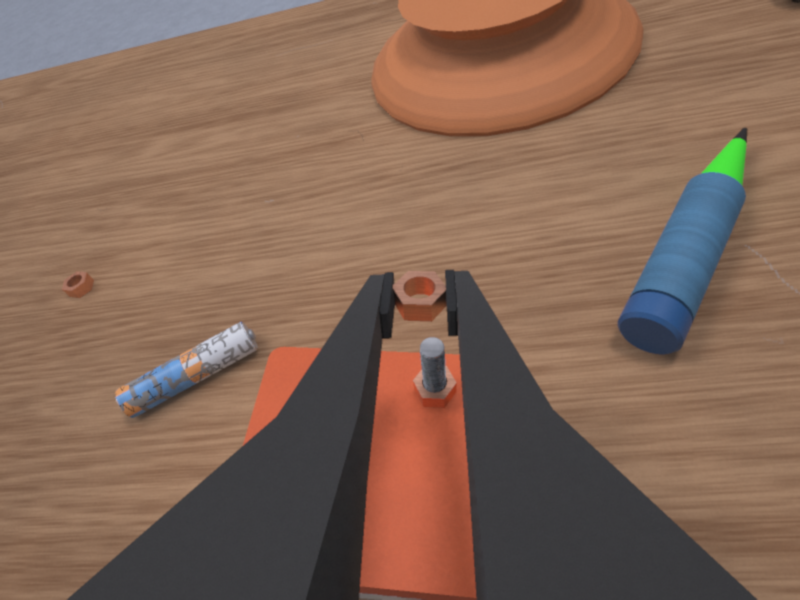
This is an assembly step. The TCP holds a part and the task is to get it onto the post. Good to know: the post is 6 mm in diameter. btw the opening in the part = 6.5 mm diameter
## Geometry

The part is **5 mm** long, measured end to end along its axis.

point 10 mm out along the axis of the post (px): [430, 322]
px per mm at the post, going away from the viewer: 3.6
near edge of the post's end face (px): [432, 357]
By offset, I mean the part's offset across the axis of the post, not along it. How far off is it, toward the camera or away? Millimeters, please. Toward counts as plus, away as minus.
+1.8 mm
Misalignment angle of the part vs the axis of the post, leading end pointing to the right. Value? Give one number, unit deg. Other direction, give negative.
-1
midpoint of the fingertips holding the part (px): [420, 283]
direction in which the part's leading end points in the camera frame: [0.06, 0.72, 0.69]
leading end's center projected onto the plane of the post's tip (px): [424, 354]
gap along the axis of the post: 18.6 mm
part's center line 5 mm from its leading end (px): [419, 287]
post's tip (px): [432, 347]
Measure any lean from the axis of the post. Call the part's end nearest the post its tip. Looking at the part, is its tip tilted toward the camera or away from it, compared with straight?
toward
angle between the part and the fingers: 75°
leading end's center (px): [420, 305]
